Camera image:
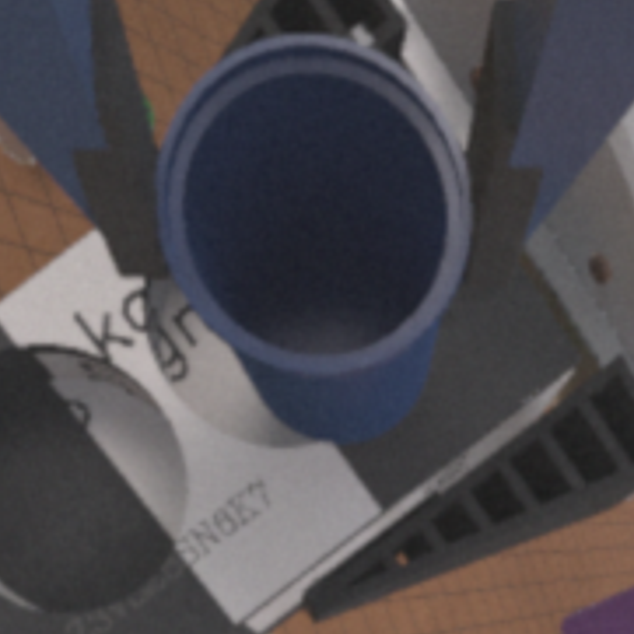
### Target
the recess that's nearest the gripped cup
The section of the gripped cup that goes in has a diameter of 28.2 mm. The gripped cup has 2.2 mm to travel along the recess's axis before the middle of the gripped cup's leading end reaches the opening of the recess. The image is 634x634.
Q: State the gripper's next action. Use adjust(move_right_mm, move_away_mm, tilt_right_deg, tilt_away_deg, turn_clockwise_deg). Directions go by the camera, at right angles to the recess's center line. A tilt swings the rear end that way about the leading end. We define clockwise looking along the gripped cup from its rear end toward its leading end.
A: adjust(-9.0, 5.8, 3, -2, 0)
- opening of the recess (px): (274, 312)
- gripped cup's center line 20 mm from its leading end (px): (328, 289)
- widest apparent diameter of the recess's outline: 281 px
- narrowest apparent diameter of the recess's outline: 255 px
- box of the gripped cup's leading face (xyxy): [243, 247, 430, 444]
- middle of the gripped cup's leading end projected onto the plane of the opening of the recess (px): (337, 352)
